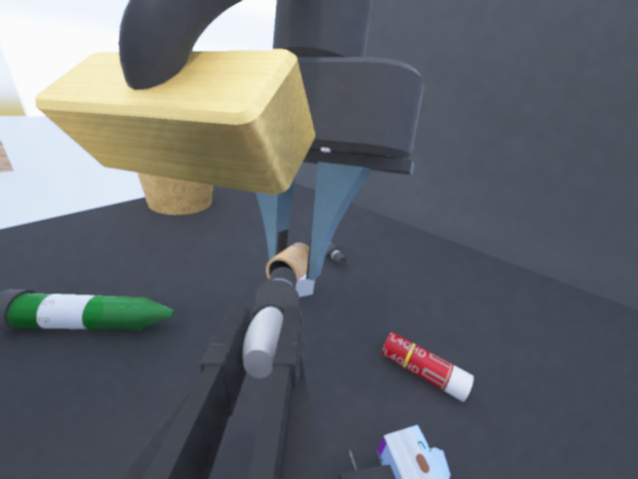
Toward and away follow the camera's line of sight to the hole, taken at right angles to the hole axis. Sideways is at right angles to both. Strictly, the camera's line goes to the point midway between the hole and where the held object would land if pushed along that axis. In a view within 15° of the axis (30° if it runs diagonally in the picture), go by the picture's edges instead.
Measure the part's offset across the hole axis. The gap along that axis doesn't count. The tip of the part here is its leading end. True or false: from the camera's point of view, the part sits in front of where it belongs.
True
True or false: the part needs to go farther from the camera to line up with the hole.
True
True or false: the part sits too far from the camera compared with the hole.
False
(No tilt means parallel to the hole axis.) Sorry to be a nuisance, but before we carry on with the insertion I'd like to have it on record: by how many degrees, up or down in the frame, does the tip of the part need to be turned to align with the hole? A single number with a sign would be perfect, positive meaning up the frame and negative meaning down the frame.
-15.9°
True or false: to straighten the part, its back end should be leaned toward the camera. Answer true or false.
false
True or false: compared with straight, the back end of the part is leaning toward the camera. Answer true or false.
true
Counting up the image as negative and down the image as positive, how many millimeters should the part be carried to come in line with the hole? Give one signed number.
-3.0 mm
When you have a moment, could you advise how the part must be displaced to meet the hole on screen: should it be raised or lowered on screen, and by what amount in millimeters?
Raised, 3.0 mm
